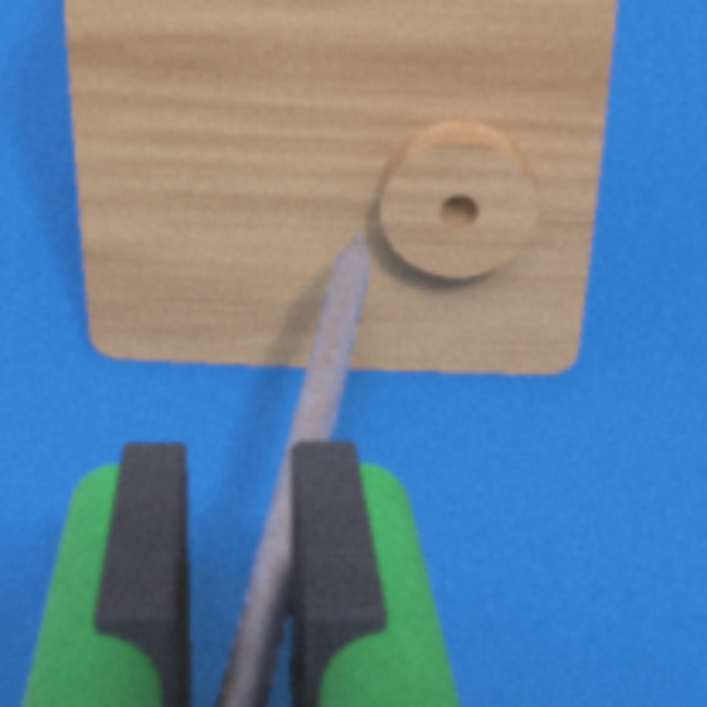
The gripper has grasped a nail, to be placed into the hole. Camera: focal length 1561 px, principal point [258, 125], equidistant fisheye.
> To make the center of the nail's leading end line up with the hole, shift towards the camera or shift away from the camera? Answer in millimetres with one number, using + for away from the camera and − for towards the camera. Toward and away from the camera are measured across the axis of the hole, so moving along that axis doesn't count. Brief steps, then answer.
Tip at [360, 235], hole at [459, 211]
Gap along the axis ≈ 4.1 mm
Pushed straight in, it lands at [360, 215]
Its miss has a component of 2.8 px away from the camera
Scale that way ≈ 7.84 px/mm
Offset = 2.8 / 7.84 = 0.4 mm
Answer: -0.4
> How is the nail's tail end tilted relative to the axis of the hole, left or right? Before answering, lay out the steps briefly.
Tip at [360, 235]
50 mm back along its center line: [279, 559]
If it were straight, that would be at [343, 565]
The difference has a component of 64.1 px left
At about 12.38 px/mm, that's 64.1 / 12.38 = 5.2 mm
Its tail end leans asin(5.2 / 50) = 6° that way, so its tip points right
Answer: left
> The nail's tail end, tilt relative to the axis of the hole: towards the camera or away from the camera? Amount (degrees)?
0°
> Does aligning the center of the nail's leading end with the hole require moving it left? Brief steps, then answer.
Tip at [360, 235], hole at [459, 211]
Gap along the axis ≈ 4.1 mm
Pushed straight in, it lands at [360, 215]
Its miss has a component of 98.4 px left
Scale that way ≈ 9.19 px/mm
Offset = 98.4 / 9.19 = 10.7 mm
Answer: no
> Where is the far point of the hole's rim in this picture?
[459, 227]
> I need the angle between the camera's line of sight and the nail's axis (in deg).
33°
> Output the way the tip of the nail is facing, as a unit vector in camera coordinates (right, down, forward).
[0.18, -0.47, 0.87]
